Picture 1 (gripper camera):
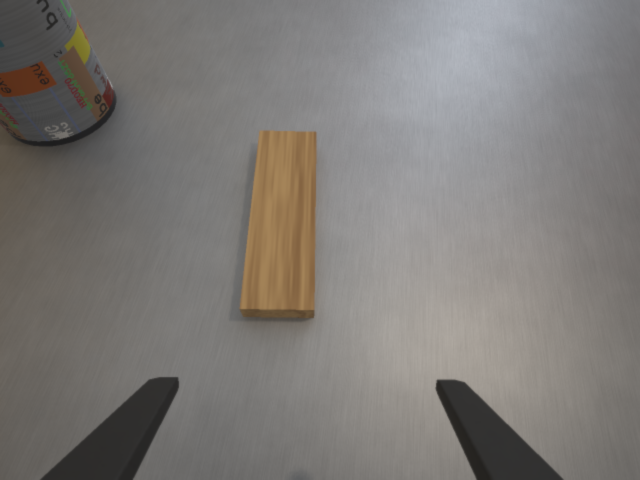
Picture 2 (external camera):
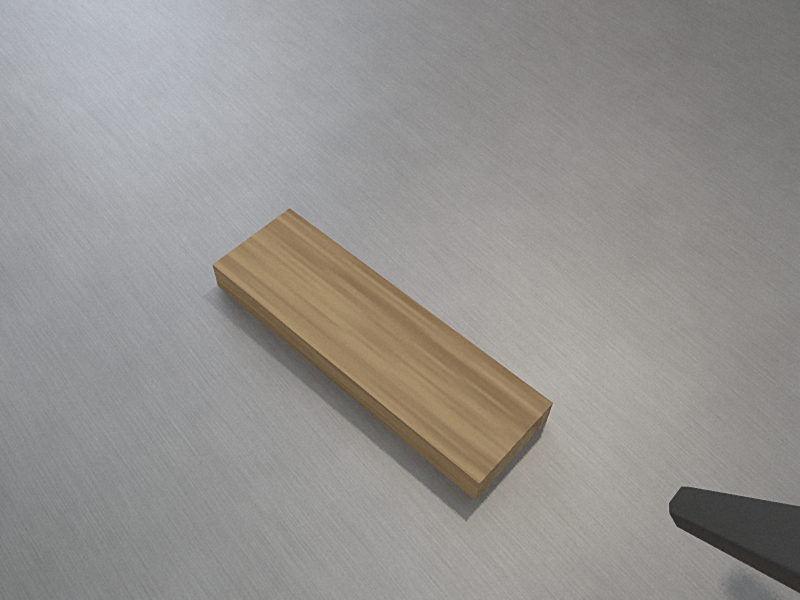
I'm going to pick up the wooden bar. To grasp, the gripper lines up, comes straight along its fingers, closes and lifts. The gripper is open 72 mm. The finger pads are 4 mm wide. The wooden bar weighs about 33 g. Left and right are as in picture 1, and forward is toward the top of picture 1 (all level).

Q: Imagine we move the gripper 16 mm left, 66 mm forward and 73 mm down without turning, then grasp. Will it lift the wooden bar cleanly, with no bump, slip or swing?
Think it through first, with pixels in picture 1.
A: Open fingertips: (209, 274) and (346, 276)
Their height above the table: 9 mm
Way in: clear.
The fingers overlap it by 7 mm from their tips.
Width at the pads: 36 mm
Once gripped, the pads press on it head-on.
Weight: about 33 g
Center of mass: (283, 214)
The pads can hold that.
Answer: Yes
